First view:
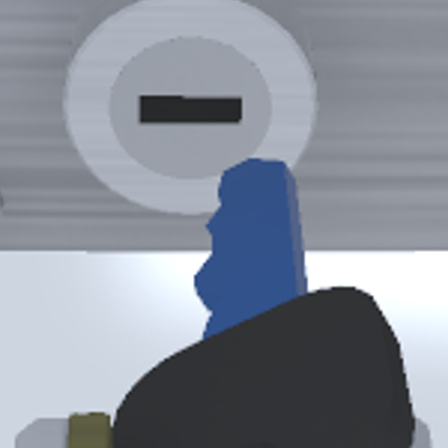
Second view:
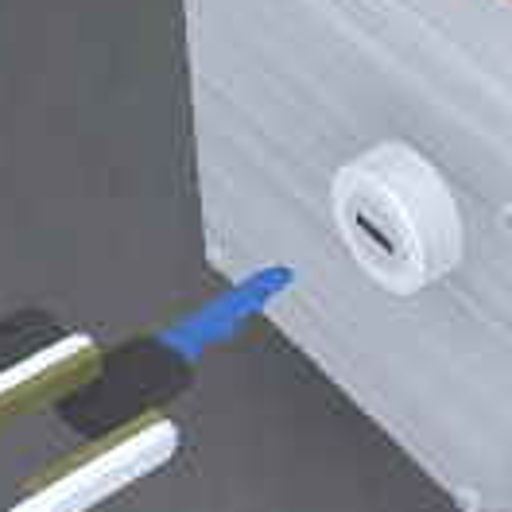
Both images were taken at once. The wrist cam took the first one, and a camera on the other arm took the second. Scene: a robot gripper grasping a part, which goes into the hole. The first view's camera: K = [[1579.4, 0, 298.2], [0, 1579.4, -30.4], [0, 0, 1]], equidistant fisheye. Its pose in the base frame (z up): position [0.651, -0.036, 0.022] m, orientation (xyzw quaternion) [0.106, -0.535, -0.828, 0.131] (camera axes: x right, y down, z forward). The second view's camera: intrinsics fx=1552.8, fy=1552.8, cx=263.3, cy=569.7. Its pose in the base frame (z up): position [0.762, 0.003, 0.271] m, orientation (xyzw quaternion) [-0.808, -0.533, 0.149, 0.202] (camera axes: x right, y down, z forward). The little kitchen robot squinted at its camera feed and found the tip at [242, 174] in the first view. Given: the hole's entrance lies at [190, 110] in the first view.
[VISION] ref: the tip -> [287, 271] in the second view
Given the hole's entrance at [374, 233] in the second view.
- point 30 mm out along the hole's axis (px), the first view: [189, 320]
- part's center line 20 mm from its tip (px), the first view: [249, 317]
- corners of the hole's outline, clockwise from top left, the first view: [139, 95], [241, 96], [241, 124], [139, 123]
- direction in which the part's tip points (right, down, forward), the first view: [-0.06, -0.36, 0.93]
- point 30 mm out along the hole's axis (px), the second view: [220, 333]
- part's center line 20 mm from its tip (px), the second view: [185, 343]
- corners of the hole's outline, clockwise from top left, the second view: [356, 210], [393, 243], [392, 255], [356, 222]
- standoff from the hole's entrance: 14 mm
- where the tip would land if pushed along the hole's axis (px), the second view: [357, 226]
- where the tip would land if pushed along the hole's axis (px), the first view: [238, 88]
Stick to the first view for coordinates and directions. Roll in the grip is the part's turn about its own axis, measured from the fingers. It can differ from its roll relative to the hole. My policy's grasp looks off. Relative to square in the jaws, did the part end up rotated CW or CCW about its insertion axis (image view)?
CCW
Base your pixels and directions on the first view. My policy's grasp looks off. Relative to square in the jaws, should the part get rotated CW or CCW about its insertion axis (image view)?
CW
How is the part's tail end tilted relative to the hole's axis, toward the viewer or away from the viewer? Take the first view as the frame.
toward
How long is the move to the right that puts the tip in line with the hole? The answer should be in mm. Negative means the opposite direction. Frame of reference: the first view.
-4
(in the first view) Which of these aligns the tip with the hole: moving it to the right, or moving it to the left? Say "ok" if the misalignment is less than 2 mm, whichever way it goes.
left
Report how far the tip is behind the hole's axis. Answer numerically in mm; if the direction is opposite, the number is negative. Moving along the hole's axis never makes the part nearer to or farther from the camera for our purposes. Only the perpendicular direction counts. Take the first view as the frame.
-2
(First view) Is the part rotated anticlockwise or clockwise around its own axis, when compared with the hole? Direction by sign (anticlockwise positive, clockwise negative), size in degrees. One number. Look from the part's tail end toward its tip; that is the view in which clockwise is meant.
29
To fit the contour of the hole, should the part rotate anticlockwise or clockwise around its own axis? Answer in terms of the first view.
clockwise
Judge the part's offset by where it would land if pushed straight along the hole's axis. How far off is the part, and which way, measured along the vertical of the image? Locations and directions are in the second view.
2 mm toward the top
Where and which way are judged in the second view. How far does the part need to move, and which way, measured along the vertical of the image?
2 mm toward the bottom
